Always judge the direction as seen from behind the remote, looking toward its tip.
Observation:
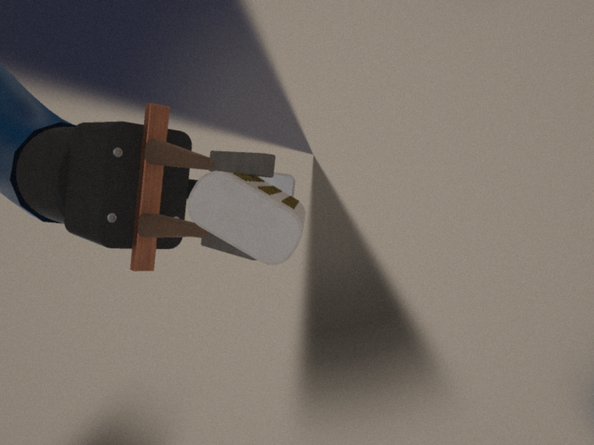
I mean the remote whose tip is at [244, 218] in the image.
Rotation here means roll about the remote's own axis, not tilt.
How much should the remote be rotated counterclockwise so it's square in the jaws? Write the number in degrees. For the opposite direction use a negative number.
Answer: -24
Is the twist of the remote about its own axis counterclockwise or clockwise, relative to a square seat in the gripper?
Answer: Counterclockwise
